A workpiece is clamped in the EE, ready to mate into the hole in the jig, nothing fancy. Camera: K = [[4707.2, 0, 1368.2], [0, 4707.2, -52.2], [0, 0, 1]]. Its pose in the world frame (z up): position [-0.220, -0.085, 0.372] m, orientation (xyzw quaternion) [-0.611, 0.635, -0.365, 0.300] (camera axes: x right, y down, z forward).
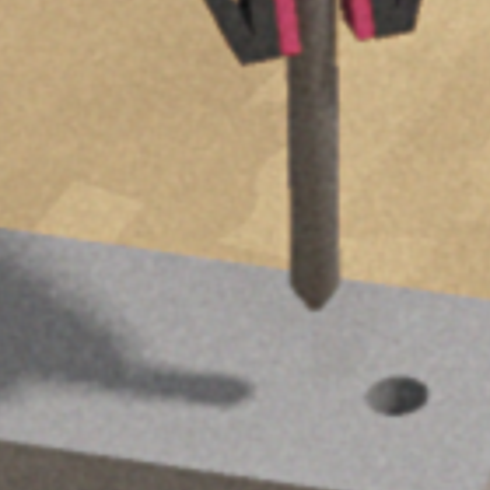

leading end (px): [315, 307]
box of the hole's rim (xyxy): [364, 376, 429, 416]
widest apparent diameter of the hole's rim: 65 px
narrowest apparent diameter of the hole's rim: 40 px
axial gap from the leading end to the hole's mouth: 12 mm
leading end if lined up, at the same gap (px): [391, 304]
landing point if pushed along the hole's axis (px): [322, 399]
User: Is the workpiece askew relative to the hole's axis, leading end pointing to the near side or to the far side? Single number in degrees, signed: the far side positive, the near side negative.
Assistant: -2
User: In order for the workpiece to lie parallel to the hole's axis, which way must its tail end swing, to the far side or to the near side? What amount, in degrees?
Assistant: near side, 2°
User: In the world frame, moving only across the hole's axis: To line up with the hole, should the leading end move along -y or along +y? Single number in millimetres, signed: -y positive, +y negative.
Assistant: 8
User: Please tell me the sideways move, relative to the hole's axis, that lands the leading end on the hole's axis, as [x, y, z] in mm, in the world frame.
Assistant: [0.6, -7.5, 0.0]
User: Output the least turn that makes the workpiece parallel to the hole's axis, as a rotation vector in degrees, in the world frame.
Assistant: [-2, -3, 0]
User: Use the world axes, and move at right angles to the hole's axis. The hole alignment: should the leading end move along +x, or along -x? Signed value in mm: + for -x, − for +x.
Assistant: -1
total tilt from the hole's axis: 4°
